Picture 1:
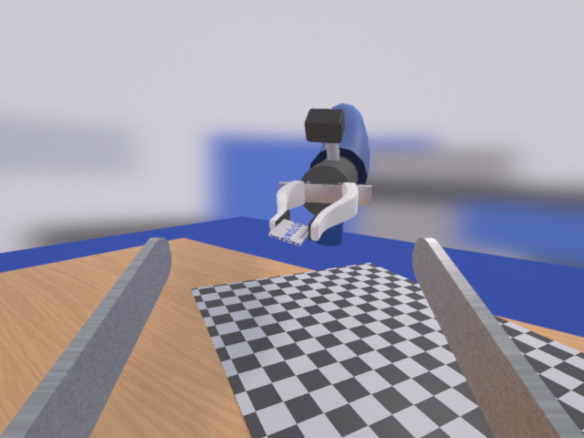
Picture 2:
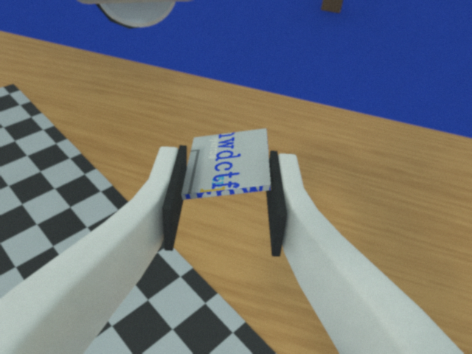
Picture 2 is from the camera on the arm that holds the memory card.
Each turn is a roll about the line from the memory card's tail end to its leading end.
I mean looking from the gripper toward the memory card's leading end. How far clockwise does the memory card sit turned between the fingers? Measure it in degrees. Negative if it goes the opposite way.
-12
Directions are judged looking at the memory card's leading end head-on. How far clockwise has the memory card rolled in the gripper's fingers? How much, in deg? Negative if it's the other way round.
12
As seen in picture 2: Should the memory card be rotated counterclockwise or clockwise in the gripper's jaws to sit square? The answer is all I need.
clockwise
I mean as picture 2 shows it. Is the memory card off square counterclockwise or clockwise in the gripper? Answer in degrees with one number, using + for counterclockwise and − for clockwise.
12
